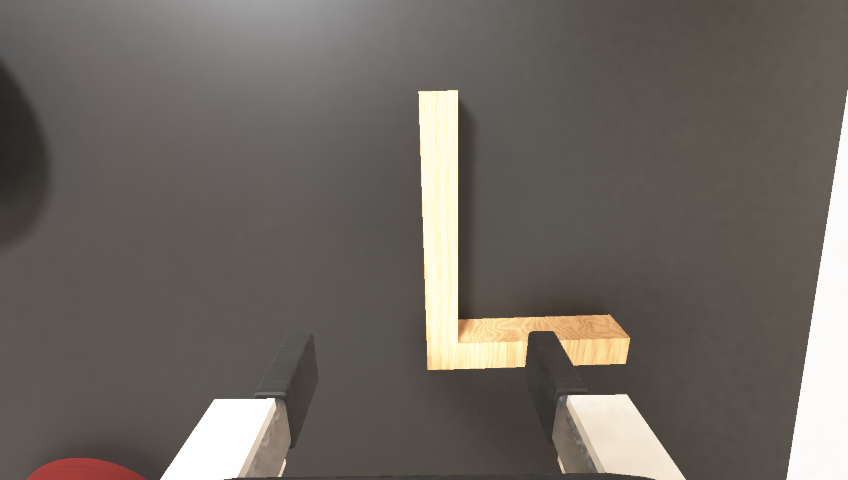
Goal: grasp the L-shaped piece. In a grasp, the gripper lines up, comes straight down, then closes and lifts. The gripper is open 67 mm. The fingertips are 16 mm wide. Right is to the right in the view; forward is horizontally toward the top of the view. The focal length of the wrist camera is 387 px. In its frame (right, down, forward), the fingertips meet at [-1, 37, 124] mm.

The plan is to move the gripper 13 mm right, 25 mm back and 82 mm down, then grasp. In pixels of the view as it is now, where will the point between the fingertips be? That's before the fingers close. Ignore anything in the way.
[445, 298]

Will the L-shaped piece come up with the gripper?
Yes.

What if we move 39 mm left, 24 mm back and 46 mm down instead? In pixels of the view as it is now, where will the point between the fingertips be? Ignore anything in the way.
[336, 335]
